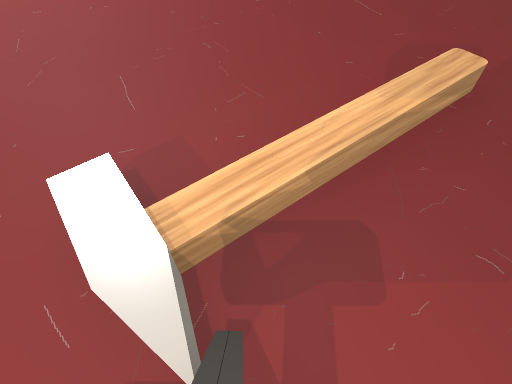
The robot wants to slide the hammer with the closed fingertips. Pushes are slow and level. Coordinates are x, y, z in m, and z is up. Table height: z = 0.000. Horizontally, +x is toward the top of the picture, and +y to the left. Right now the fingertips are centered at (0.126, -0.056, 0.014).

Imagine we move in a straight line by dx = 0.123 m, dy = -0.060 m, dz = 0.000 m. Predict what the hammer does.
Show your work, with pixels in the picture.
The push goes from (229, 338) to (348, 102).
In the picture, it goes mostly up.
The center of mass is at (161, 230).
The push's line passes right of the center of mass.
Pushing up, right of the center of mass, turns it counterclockwise.
Answer: It slides, and turns counterclockwise by about 15° (seen from above).
